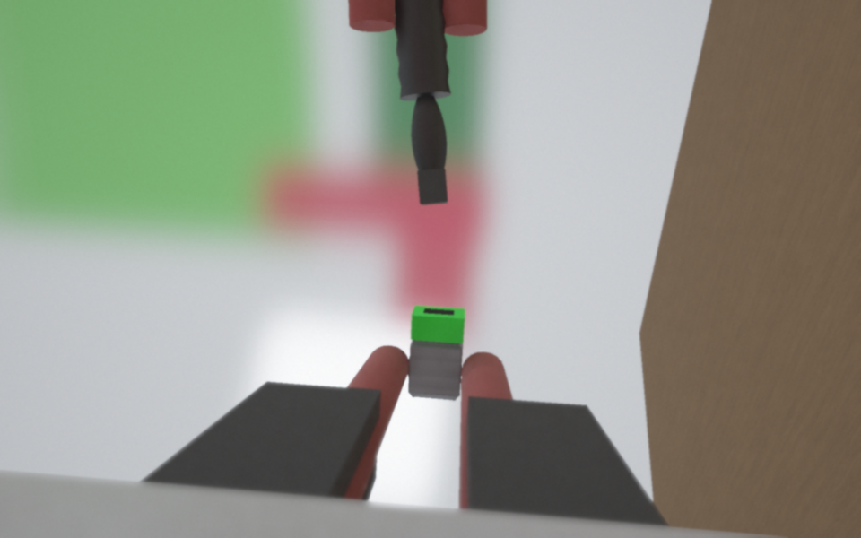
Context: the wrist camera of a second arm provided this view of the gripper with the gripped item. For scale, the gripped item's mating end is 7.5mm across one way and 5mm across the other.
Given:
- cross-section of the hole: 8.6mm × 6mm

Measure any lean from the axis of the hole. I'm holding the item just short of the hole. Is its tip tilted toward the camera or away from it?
Toward the camera.
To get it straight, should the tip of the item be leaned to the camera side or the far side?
Lean it 8° to the far side.
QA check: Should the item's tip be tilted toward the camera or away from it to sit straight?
The tip should be tilted 8° away from the camera.
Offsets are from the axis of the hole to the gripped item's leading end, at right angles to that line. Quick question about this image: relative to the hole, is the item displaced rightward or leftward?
It's displaced leftward.
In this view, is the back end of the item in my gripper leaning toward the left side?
Yes
